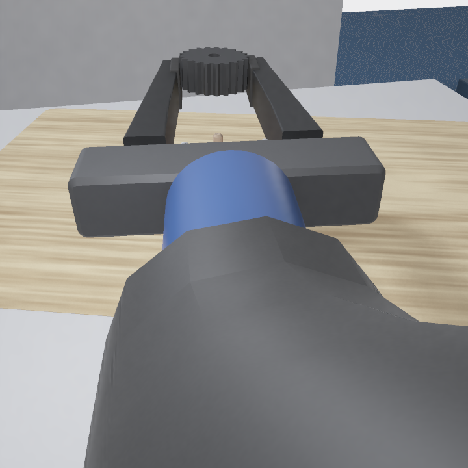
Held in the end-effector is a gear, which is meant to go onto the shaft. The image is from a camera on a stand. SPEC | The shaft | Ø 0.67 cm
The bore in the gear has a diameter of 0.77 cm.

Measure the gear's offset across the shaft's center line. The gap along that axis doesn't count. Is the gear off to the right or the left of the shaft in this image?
The left
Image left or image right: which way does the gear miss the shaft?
Image left
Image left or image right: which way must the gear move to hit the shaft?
Image right
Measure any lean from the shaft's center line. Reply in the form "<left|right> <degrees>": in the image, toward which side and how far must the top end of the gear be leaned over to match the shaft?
left 2
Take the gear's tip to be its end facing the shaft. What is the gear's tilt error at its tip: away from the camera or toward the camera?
The tip is off by 2° toward the camera.
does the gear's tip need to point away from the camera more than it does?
yes
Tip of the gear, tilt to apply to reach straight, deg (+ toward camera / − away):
-2°
